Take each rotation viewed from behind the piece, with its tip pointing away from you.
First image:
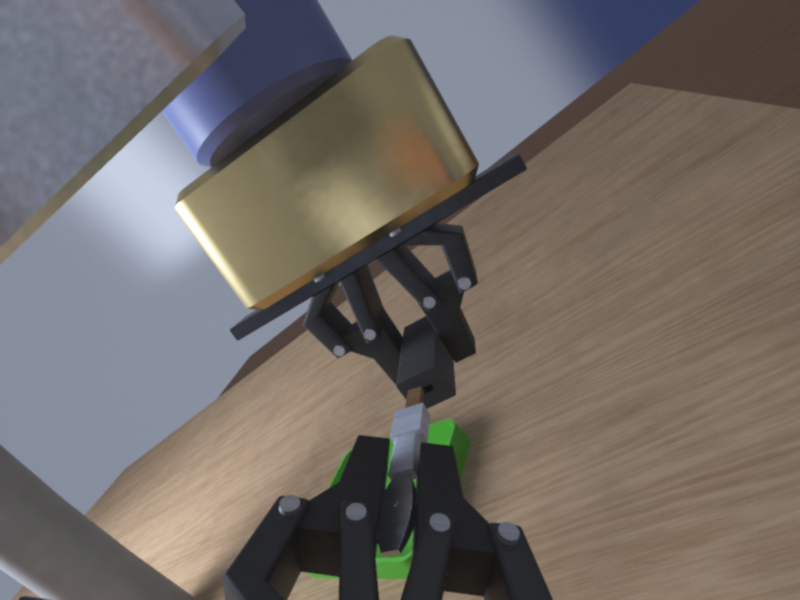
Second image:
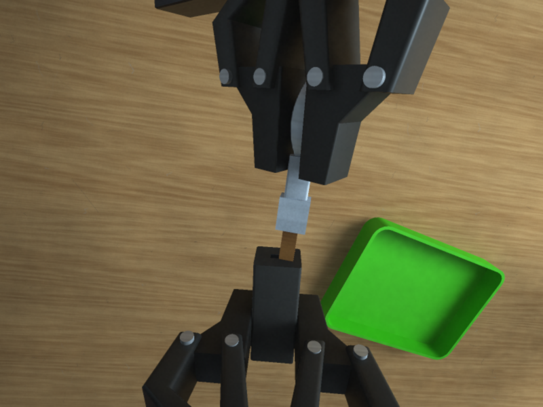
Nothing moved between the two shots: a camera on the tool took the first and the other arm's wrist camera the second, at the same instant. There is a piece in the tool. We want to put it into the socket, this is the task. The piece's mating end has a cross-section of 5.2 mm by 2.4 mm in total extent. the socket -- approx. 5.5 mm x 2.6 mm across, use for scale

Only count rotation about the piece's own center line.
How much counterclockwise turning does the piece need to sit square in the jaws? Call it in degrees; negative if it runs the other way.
-31
